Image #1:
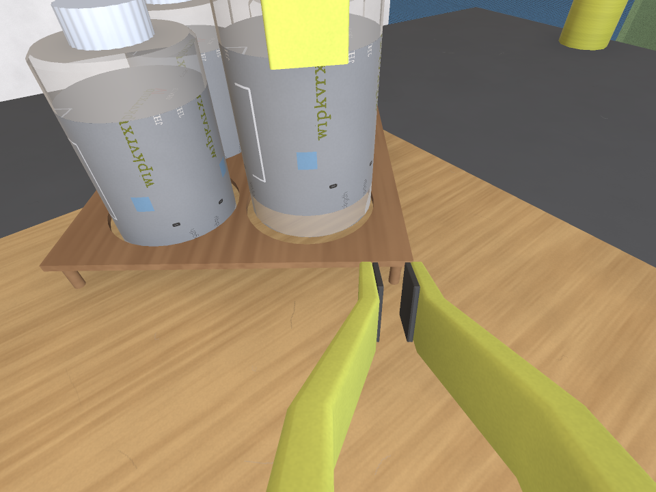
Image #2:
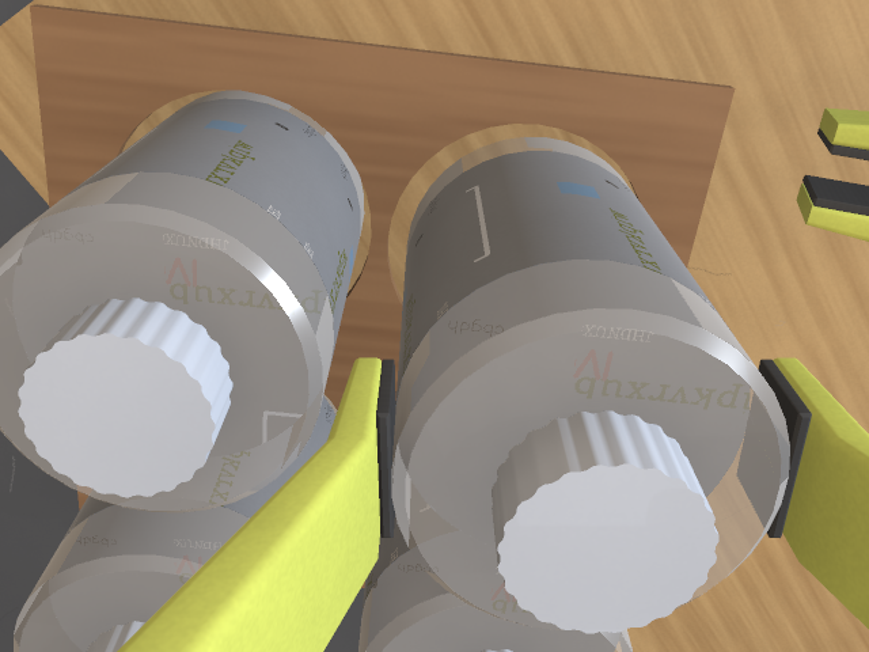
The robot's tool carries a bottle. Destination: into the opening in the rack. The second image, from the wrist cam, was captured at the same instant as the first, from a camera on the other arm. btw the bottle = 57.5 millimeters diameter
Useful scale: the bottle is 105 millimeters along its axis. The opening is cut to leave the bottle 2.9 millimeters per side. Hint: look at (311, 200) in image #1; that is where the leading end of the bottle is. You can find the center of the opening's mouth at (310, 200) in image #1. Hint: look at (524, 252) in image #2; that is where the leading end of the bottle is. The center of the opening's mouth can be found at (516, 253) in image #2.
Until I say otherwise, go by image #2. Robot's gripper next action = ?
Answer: It's lined up and straight, so slide it straight in.
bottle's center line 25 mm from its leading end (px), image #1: (308, 155)
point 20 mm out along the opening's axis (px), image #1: (307, 165)
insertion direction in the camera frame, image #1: [0.02, 0.72, 0.70]
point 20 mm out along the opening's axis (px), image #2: (524, 286)
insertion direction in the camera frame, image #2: [0.00, -0.45, 0.90]
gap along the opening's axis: 1.3 mm
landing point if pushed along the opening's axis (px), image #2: (524, 250)
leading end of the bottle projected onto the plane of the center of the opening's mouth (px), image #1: (312, 202)
